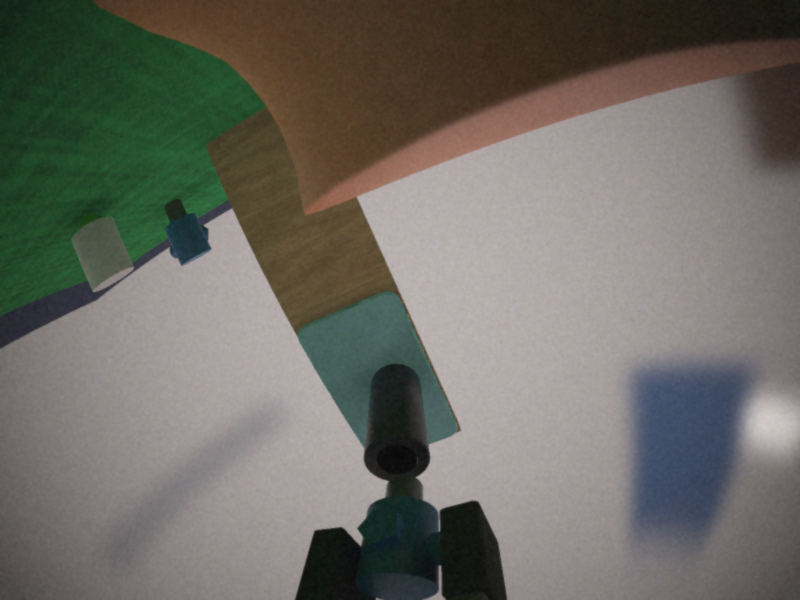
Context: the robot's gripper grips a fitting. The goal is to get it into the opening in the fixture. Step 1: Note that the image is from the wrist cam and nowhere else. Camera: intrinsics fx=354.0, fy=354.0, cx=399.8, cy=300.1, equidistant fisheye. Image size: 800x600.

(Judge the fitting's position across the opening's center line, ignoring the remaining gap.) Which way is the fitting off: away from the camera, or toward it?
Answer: away
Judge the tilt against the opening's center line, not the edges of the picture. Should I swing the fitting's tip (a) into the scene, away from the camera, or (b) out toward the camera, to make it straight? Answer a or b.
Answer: a
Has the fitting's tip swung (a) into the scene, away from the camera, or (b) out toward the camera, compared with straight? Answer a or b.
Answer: b
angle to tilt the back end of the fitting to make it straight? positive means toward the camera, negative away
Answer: +4.0°
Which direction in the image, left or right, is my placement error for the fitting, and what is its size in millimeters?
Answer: Right, 2 mm
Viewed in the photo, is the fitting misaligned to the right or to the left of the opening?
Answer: Right
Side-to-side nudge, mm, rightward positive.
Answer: -2 mm
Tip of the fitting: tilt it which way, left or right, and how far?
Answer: 5.0° to the left
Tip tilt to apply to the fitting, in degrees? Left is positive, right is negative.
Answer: +5.0°
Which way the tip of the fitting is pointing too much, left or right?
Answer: It points too much to the right.
